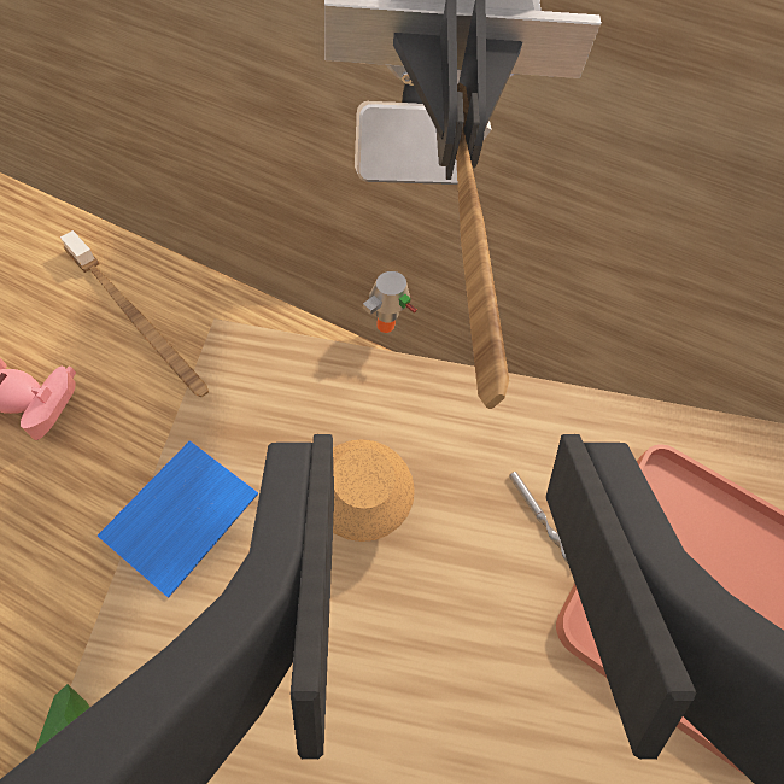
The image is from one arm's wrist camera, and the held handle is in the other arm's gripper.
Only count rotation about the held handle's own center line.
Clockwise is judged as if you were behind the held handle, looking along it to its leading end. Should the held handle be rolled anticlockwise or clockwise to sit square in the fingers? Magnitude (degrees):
26.0° clockwise
